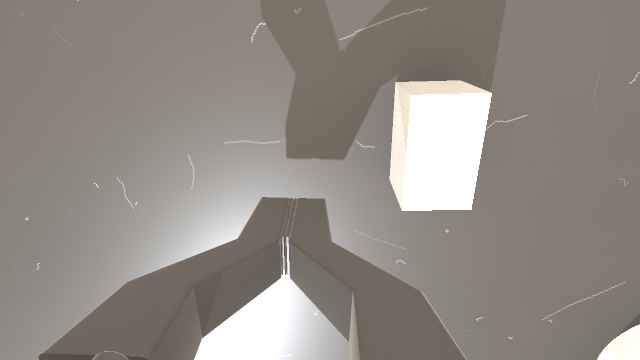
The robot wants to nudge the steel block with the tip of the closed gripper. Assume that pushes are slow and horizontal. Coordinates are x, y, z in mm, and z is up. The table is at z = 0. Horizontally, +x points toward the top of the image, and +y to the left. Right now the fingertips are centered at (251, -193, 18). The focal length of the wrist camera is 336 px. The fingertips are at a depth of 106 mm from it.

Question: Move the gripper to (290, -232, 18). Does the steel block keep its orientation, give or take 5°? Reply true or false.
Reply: false

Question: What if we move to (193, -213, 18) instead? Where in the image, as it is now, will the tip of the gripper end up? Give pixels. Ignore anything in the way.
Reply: (349, 347)

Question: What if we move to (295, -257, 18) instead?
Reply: (539, 68)

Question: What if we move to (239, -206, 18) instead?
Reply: (334, 247)

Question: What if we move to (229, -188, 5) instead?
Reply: (284, 248)
